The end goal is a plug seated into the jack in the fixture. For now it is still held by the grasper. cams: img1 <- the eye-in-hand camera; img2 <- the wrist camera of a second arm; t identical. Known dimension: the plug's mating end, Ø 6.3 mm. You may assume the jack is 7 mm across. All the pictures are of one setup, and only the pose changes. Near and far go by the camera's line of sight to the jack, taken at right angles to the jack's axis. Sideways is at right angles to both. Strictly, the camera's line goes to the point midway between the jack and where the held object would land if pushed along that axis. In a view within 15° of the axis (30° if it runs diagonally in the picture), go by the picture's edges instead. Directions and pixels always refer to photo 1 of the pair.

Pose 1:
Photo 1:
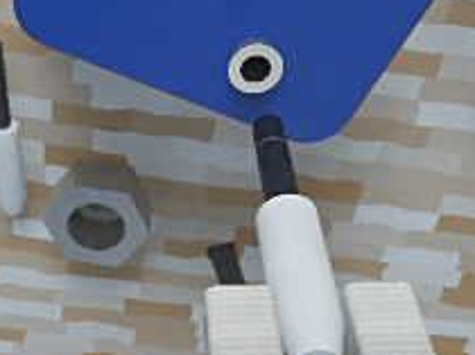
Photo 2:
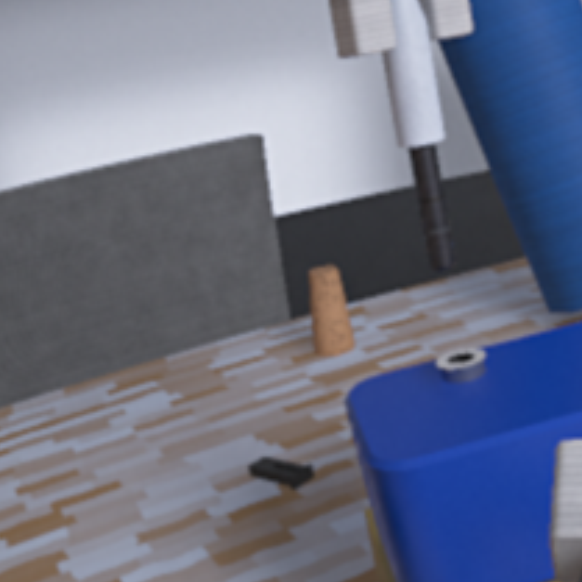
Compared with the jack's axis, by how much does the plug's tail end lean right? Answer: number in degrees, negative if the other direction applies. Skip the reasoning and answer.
0
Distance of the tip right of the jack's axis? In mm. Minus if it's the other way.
0
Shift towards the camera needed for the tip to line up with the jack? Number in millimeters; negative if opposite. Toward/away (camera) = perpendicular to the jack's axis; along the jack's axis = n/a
0
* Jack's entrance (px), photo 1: (255, 69)
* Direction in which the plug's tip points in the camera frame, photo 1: [-0.01, -0.67, 0.74]

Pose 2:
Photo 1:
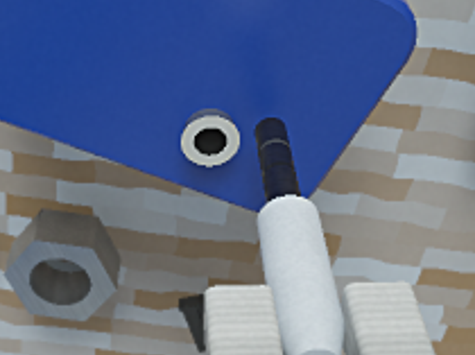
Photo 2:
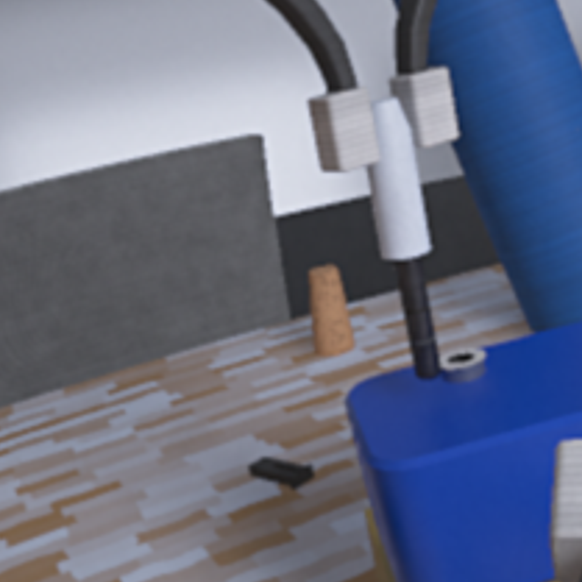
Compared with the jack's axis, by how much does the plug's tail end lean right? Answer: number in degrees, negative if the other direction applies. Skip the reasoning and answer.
0
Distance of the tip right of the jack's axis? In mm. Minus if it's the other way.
12
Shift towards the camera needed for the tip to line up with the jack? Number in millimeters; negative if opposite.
-1
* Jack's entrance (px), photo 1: (210, 141)
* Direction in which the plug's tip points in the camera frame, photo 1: [0.01, -0.66, 0.75]

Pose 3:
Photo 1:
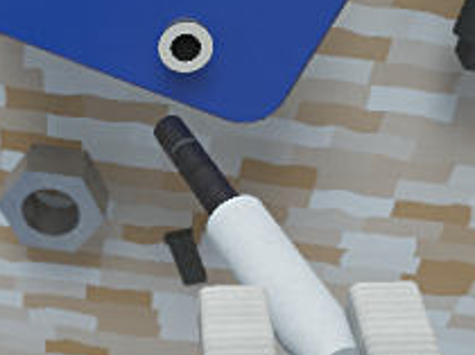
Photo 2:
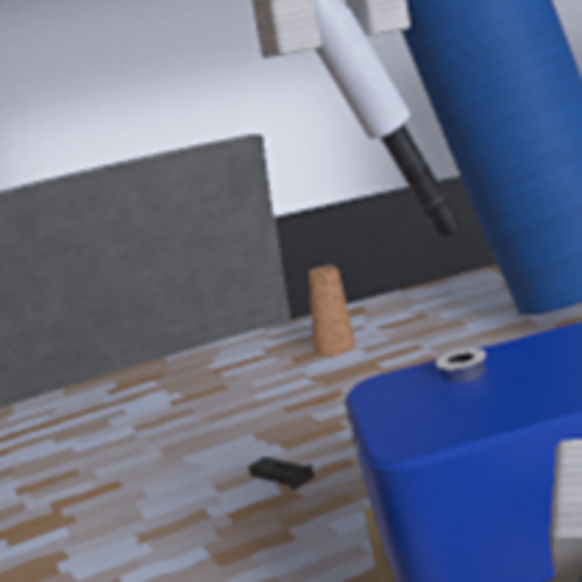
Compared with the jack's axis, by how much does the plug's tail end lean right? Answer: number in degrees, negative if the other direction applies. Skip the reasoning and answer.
21
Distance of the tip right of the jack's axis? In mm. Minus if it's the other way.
-5
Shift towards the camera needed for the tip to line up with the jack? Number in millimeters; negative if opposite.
1
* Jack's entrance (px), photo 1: (185, 47)
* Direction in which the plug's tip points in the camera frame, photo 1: [-0.37, -0.65, 0.66]

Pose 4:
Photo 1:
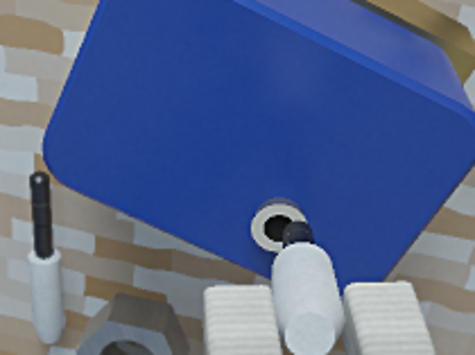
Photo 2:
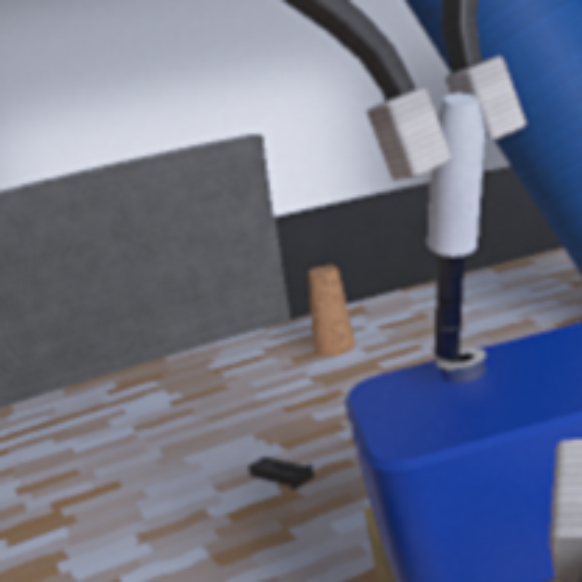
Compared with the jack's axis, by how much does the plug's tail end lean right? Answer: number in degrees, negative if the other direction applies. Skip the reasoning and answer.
1
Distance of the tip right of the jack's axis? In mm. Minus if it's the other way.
4
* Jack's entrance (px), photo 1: (279, 228)
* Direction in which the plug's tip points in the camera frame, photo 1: [0.14, -0.26, 0.95]

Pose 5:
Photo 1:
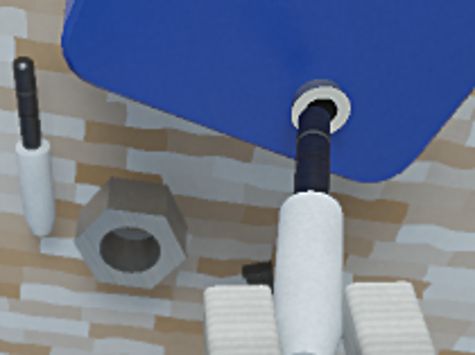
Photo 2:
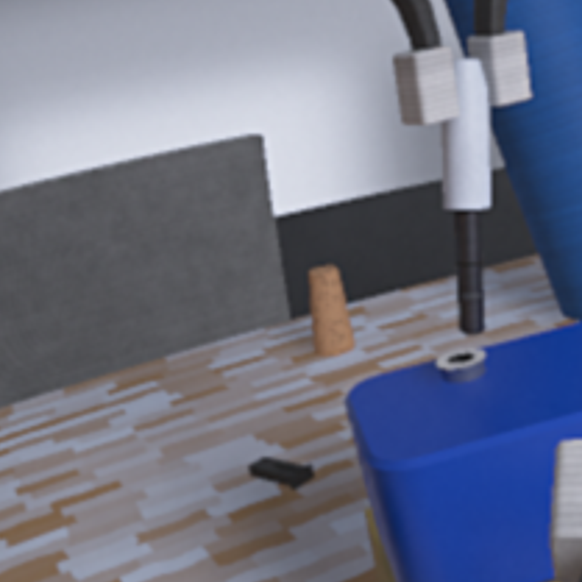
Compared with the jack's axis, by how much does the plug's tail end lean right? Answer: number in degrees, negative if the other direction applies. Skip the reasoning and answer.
-9
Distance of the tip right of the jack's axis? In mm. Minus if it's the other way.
-1
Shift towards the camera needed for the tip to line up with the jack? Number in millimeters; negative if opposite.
-4
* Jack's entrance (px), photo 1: (320, 112)
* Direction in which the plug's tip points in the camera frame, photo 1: [0.16, -0.69, 0.70]

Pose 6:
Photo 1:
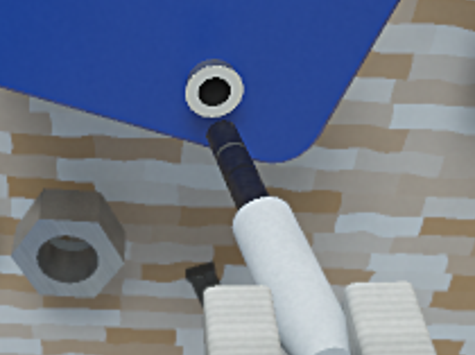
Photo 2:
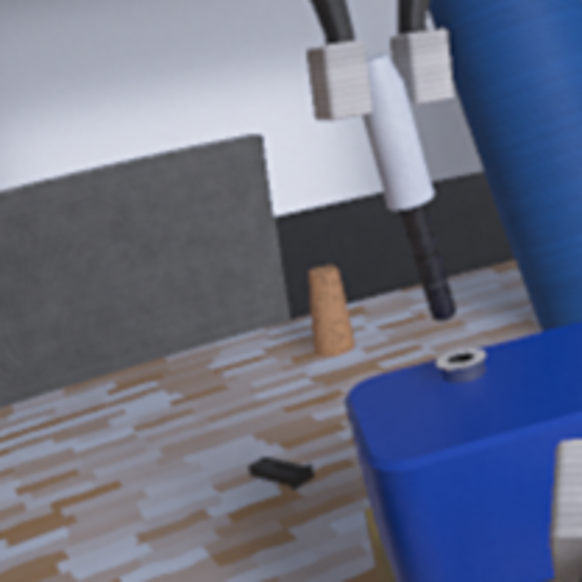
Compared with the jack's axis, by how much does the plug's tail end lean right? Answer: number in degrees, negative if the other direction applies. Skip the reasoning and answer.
6
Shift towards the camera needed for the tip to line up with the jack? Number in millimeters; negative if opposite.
3
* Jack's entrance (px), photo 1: (214, 92)
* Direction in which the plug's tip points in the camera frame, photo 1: [-0.18, -0.65, 0.74]
